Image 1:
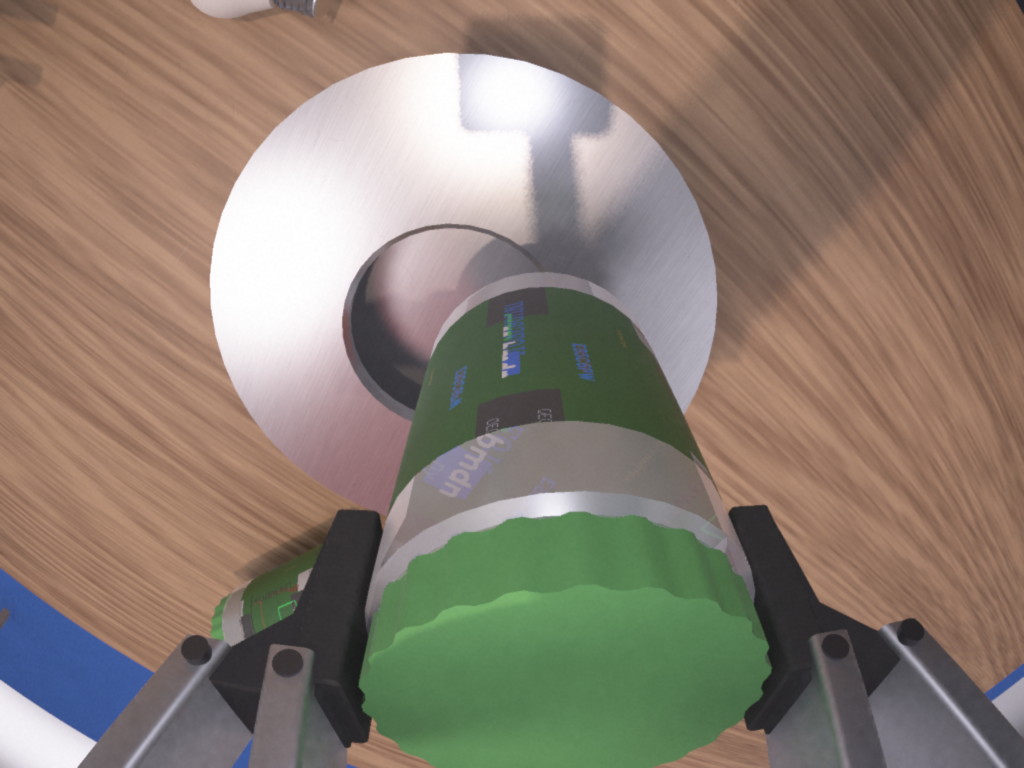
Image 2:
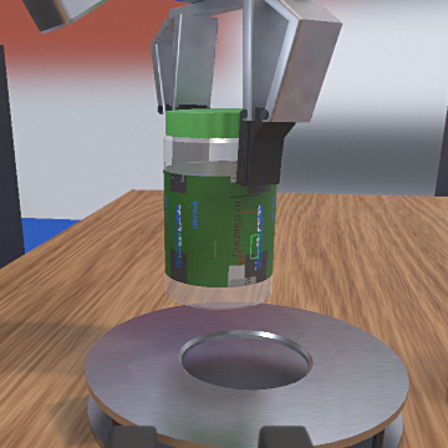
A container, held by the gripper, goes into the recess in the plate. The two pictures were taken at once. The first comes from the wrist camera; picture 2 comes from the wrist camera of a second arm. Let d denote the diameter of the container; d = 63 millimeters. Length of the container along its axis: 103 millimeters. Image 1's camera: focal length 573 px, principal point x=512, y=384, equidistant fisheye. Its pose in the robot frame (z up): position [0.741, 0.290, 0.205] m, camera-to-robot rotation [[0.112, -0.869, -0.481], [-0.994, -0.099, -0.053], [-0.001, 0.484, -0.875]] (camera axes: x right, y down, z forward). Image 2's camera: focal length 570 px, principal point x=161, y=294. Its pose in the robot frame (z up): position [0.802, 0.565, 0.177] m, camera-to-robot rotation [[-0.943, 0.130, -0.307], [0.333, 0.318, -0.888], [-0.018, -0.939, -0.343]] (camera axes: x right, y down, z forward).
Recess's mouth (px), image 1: x=452, y=335
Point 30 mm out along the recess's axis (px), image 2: x=246, y=308
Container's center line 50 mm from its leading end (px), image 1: x=550, y=488
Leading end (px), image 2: x=218, y=291
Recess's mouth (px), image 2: x=244, y=356
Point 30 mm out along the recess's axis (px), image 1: x=442, y=378
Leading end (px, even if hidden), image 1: x=540, y=375
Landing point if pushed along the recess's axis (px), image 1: x=536, y=331
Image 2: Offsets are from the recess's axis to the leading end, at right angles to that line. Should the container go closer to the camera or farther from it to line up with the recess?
Closer
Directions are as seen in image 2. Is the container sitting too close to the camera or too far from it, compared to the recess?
Too far
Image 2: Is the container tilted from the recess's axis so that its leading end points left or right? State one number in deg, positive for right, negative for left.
0
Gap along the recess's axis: 30.9 mm
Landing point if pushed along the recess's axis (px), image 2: x=217, y=339
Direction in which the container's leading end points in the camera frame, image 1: [0.00, -0.48, 0.87]
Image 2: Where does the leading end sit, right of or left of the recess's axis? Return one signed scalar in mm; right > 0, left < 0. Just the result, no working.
-16.4
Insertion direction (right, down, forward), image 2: [0.02, 0.94, 0.34]
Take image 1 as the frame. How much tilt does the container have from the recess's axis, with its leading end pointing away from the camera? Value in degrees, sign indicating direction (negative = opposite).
0
